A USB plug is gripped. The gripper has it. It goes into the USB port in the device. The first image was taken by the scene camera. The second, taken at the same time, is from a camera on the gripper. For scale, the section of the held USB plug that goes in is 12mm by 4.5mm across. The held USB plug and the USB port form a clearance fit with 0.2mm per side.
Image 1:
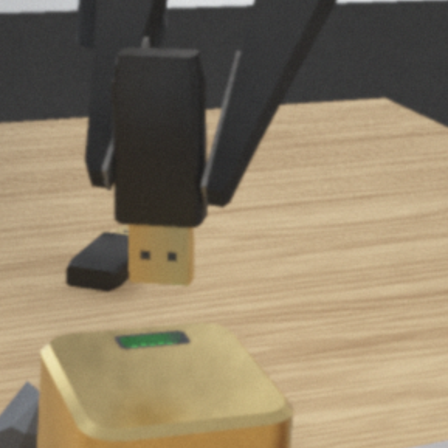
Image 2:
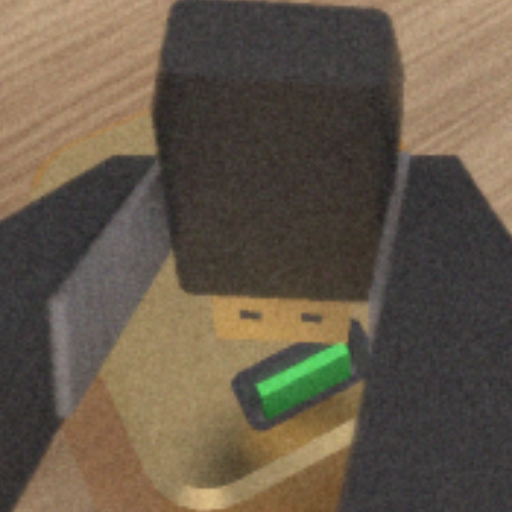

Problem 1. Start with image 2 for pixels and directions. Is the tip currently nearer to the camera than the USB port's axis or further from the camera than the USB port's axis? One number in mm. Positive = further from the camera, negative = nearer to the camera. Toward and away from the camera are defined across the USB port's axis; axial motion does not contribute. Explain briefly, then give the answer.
Image 2: tip at (284, 319), USB port at (306, 373)
Image 1: tip at (162, 280), USB port at (152, 339)
Let g be the gap along the axis, d the offset away from image 2's camera, and s the offset to the right in image 2
s ≈ -1.2 mm
In image 2 it looks 5.2 mm out along the axis: 0.36 g + 0.93 d + 0.01 s = 5.2
In image 1 it looks 11.1 mm out along the axis: 0.92 g - 0.38 d = 11.1
Solving: g = 12.4 mm, d = 0.8 mm
Final answer: 0.8
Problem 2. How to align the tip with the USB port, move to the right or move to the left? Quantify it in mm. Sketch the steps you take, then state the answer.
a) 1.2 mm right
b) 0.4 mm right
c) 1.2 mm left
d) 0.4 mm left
Tip at (284, 319), USB port at (306, 373)
Gap along the axis ≈ 12.4 mm
Pushed straight in, it lands at (292, 367)
Its miss has a component of 12.7 px to the left
Scale that way ≈ 10.17 px/mm
Offset = 12.7 / 10.17 = 1.2 mm
Final answer: a
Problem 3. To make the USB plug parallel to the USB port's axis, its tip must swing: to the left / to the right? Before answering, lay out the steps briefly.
Tip at (284, 319)
30 mm back along its center line: (281, 155)
If it were straight, that would be at (256, 162)
The difference has a component of 26.2 px to the right
At about 13.55 px/mm, that's 26.2 / 13.55 = 1.9 mm
Its upper end leans asin(1.9 / 30) = 4° that way, so its tip points to the left
Final answer: right
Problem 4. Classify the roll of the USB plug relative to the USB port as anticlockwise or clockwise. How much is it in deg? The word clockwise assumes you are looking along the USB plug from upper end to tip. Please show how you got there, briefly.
Across its tip, its midline runs from (218, 316) to (349, 322)
Matched to the USB port, that would run from (223, 347) to (342, 292)
So it's rolled about 30° clockwise
Final answer: clockwise, 30 deg
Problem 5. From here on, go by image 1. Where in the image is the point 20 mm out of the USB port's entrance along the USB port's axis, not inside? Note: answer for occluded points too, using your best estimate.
(157, 240)
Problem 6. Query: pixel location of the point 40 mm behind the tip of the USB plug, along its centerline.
(158, 77)
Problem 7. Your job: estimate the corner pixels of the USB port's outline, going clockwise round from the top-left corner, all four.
(118, 337), (179, 332), (186, 341), (124, 347)
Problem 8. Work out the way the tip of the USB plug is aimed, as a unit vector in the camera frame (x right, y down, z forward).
[0.00, 0.99, 0.13]
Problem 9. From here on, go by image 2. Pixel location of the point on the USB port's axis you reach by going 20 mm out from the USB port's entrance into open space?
(293, 291)
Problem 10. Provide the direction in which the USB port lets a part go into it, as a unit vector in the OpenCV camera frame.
[-0.05, 0.54, 0.84]
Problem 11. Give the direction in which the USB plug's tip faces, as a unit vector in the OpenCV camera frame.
[-0.11, 0.56, 0.82]
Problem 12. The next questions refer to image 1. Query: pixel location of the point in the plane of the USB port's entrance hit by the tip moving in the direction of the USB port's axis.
(158, 341)
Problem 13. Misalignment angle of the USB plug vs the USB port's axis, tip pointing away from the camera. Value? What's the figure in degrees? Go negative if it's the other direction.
1
